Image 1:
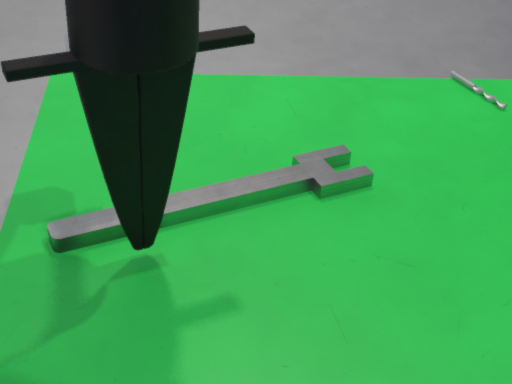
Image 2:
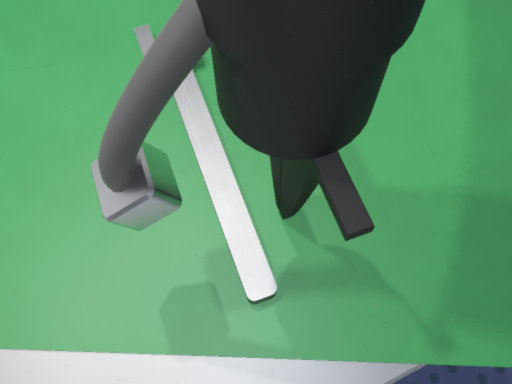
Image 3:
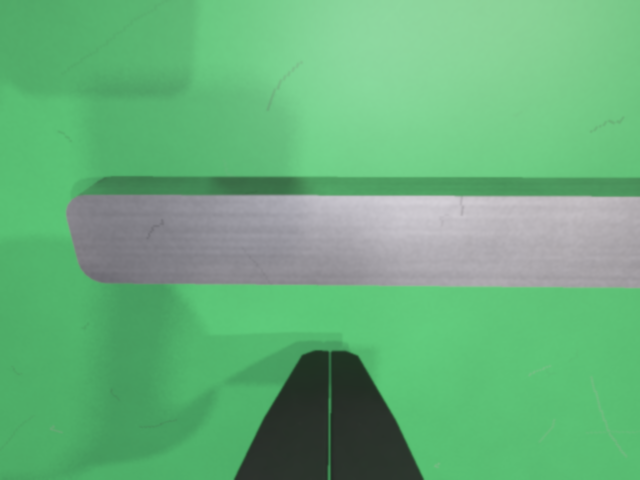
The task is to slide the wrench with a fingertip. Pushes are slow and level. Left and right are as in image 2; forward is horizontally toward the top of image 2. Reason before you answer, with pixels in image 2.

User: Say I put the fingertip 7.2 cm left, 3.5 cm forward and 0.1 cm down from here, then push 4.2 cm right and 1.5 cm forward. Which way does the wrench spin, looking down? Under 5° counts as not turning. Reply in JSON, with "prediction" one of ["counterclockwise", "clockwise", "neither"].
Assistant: Center of mass: [202, 134]
Path: [164, 159] to [232, 137]
Looking along the push, its line passes 1.0 cm right of the center of mass.
Pushing on the right turns it counterclockwise.
Answer: {"prediction": "counterclockwise"}
